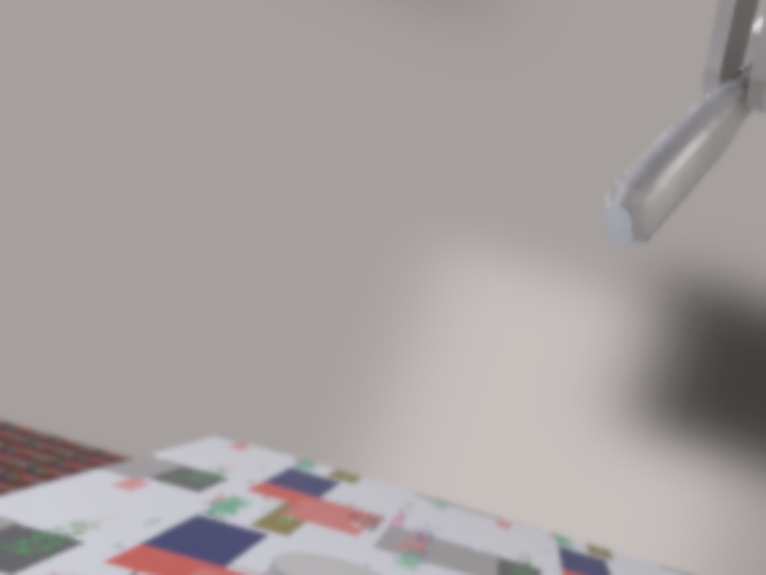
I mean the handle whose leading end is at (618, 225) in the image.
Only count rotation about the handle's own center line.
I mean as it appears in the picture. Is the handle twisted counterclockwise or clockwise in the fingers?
counterclockwise
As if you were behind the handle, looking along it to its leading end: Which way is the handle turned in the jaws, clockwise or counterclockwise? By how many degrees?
7 degrees clockwise
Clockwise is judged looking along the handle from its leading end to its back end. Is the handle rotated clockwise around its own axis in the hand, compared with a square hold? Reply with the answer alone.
no
